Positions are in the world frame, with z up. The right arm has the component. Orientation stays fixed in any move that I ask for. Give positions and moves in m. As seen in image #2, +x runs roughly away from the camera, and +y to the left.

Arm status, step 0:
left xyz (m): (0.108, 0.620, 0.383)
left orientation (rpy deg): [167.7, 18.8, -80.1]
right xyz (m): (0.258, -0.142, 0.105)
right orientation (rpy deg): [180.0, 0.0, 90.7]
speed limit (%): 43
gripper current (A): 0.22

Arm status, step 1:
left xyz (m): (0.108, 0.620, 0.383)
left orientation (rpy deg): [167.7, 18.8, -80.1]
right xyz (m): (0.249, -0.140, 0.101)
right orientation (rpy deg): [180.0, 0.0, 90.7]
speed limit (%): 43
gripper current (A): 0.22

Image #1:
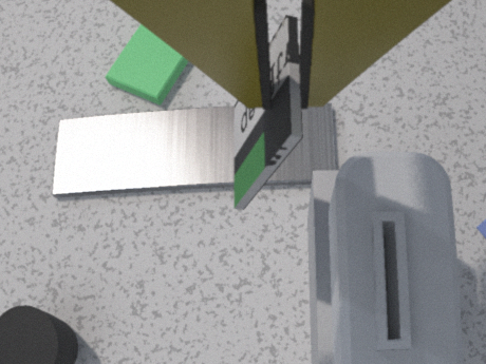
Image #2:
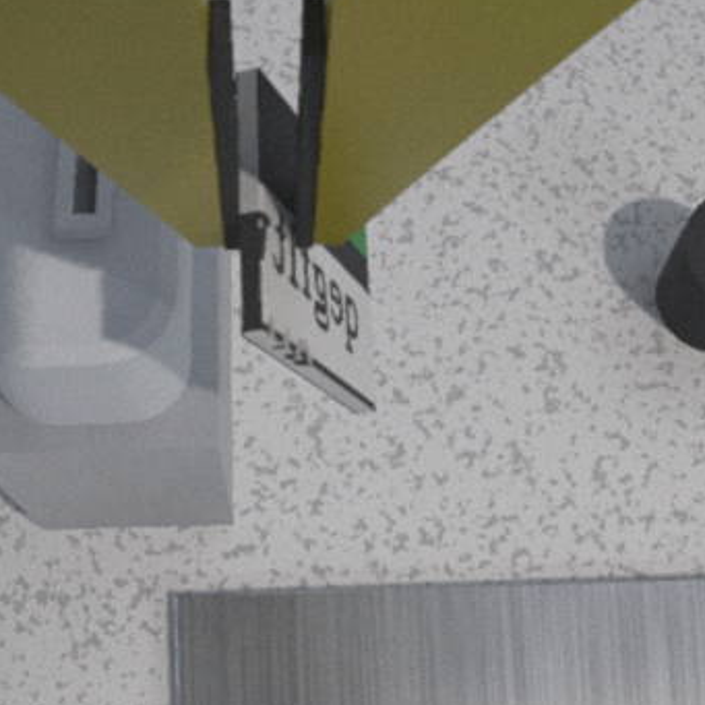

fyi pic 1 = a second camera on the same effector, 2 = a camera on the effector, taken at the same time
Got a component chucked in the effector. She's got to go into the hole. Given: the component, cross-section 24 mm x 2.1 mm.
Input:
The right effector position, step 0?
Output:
(0.258, -0.142, 0.105)
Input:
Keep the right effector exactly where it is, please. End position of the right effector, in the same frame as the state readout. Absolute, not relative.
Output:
(0.249, -0.140, 0.101)
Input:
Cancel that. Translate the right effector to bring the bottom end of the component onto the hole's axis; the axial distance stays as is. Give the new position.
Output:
(0.275, -0.109, 0.101)
